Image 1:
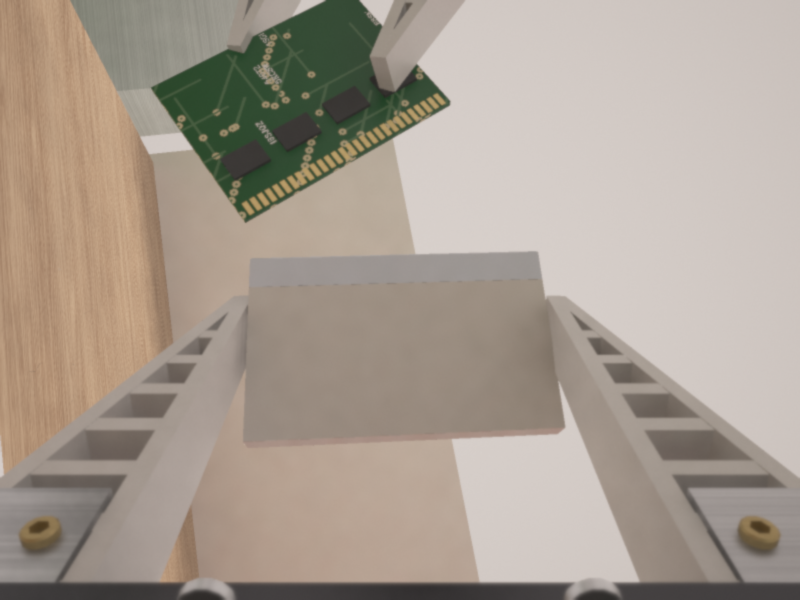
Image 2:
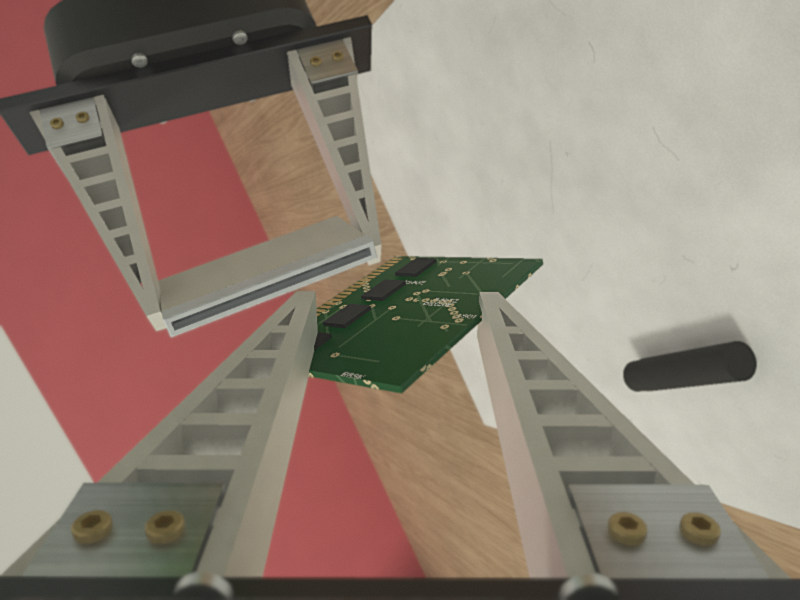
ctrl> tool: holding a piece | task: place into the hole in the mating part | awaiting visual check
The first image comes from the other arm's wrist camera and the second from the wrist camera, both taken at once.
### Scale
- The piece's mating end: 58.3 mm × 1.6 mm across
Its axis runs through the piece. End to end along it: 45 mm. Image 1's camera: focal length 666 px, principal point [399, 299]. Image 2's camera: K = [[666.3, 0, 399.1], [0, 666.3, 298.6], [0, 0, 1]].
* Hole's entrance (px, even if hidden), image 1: [395, 259]
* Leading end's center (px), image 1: [352, 160]
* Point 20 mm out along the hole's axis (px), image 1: [391, 183]
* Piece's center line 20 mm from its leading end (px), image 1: [307, 103]
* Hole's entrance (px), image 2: [275, 287]
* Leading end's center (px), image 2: [328, 303]
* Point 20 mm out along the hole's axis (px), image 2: [289, 308]
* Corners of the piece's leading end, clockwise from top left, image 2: [243, 356], [393, 257], [394, 262], [245, 362]
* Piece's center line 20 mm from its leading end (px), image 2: [389, 308]
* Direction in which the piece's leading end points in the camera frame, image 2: [-0.78, -0.06, 0.62]
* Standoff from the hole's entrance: 26.6 mm
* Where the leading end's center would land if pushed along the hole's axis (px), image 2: [304, 276]
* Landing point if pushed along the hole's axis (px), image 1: [355, 260]

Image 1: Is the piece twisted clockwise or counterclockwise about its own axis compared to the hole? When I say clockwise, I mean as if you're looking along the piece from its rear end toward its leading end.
Clockwise

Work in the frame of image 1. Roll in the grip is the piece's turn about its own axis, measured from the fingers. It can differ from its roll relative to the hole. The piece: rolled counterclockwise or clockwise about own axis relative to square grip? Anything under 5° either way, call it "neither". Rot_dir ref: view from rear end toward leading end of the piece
Counterclockwise

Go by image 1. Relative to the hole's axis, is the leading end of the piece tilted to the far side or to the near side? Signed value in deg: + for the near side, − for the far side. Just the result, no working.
-1

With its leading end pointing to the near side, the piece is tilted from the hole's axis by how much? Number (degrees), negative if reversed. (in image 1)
-1

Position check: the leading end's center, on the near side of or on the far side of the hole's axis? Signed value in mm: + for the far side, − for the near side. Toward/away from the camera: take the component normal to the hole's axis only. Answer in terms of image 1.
-0.4
